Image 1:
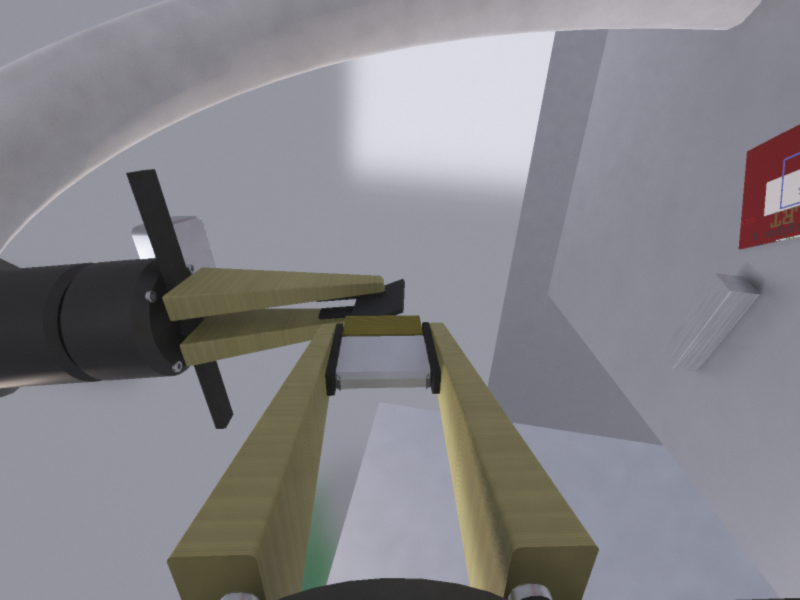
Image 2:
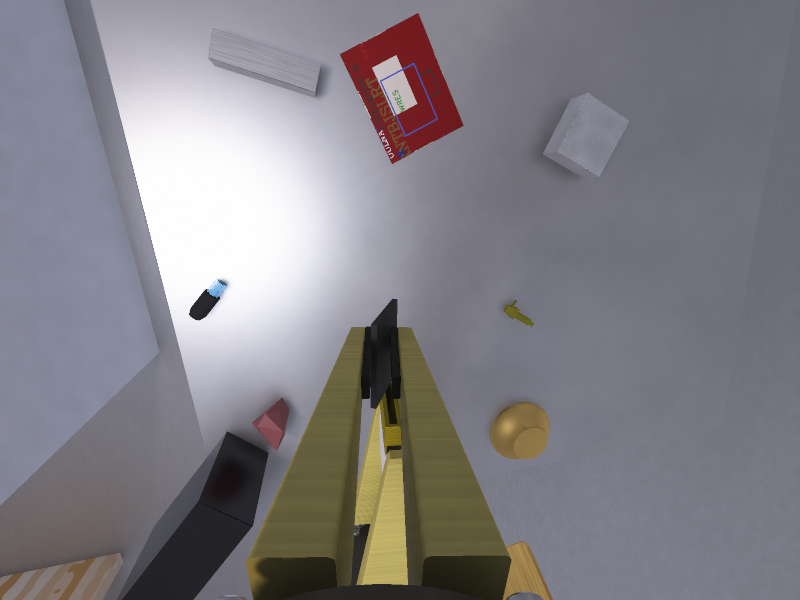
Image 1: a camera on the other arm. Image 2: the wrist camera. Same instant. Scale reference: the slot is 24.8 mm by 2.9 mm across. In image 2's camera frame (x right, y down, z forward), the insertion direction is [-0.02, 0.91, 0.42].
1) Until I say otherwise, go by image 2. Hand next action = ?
Swing the held card's rear end 4° to the near side, pivoting on its leading end. Roll it 22° counterclockwise, as seen from its rear end. Move the held card 2.5 mm right and 3.4 mm to the far side. Then slide it straight in.

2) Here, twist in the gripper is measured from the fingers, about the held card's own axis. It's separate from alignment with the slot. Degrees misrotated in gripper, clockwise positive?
+18°

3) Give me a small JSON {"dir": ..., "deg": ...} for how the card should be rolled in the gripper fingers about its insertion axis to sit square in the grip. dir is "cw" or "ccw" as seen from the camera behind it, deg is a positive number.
{"dir": "ccw", "deg": 18}
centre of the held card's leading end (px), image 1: [375, 320]
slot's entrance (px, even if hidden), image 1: [382, 323]
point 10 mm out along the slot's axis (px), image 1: [382, 311]
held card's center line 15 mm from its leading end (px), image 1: [378, 303]
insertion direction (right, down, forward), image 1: [0.03, 0.41, -0.91]
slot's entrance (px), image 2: [390, 400]
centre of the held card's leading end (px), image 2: [383, 389]
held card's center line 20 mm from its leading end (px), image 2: [384, 341]
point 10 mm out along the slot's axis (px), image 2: [390, 379]
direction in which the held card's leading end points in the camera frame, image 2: [-0.02, 0.94, 0.35]
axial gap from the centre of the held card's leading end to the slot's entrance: 7.8 mm
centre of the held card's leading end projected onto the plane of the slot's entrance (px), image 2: [383, 405]
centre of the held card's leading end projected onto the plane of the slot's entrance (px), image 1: [374, 329]

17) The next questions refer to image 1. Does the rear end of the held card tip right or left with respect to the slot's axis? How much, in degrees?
4° right

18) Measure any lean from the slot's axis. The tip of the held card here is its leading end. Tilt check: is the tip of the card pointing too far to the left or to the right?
left

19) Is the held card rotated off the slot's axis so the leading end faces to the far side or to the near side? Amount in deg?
1° to the far side
